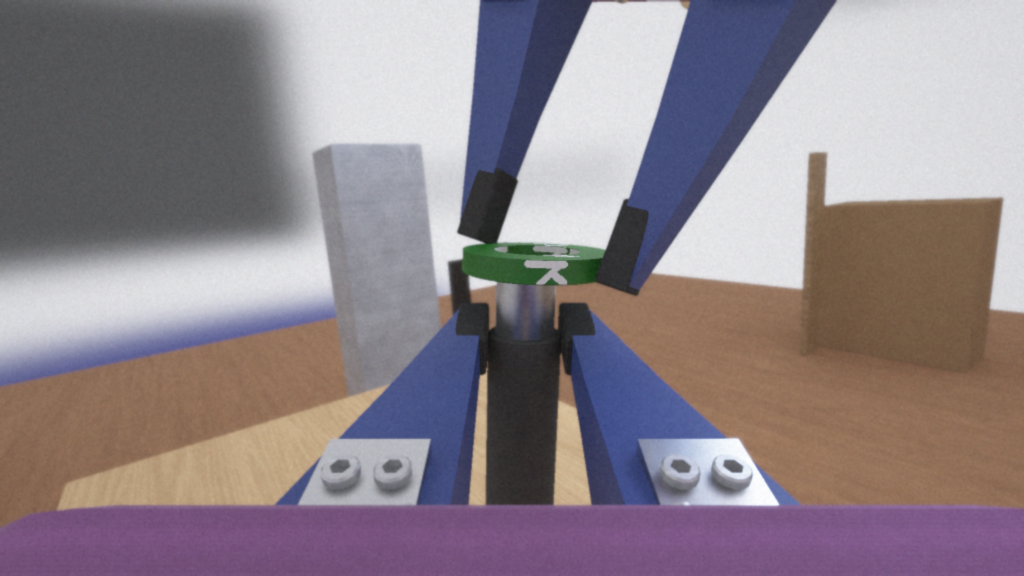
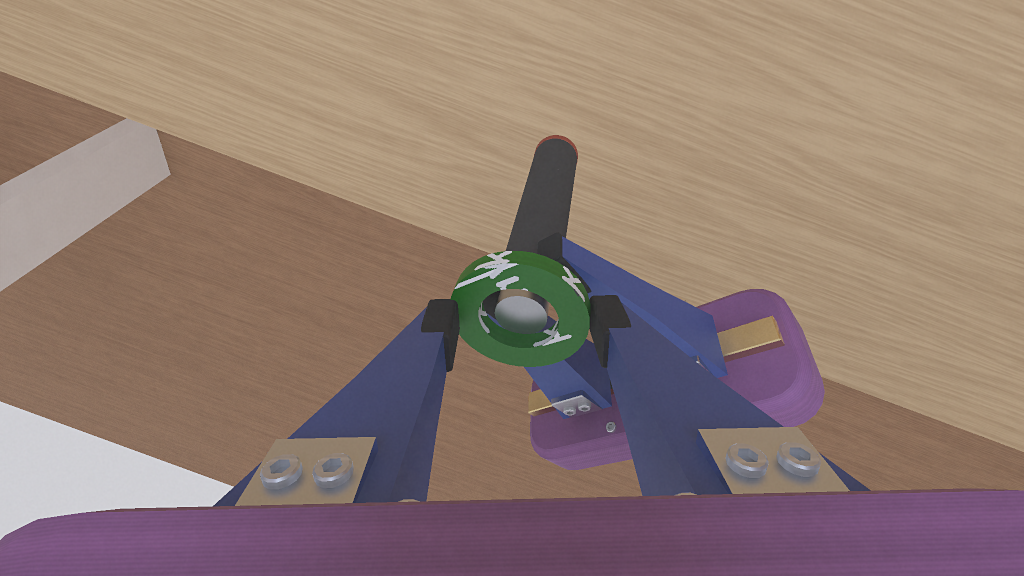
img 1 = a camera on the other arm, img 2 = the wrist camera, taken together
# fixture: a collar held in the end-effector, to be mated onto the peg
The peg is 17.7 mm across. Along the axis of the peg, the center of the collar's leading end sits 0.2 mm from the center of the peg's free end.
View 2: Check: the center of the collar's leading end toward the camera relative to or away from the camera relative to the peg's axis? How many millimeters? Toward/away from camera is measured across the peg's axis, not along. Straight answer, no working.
toward, 4.8 mm
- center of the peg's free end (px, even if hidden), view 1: [526, 274]
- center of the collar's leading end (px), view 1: [536, 271]
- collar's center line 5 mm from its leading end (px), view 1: [536, 255]
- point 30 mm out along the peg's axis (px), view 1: [529, 169]
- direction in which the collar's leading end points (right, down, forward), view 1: [-0.03, 0.98, 0.20]
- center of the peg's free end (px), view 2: [520, 316]
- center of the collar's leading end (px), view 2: [521, 306]
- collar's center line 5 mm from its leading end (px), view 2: [518, 316]
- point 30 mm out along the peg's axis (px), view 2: [504, 388]
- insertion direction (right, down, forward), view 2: [0.17, -0.64, 0.75]
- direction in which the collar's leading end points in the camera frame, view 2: [0.17, -0.64, 0.75]
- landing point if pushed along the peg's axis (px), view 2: [521, 305]
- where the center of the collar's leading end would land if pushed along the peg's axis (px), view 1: [536, 272]

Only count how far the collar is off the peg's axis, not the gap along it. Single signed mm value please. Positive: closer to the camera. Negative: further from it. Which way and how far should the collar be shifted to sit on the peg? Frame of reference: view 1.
3.8

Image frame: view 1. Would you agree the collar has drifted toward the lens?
No
